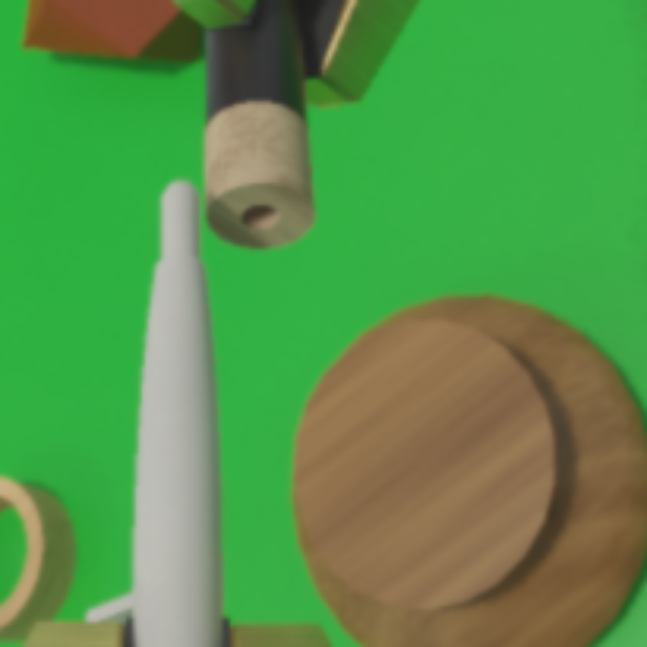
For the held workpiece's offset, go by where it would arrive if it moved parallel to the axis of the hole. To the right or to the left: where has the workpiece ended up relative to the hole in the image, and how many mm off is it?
To the left, 7.9 mm

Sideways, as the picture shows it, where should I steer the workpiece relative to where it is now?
Further right

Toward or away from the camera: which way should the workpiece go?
Away from the camera
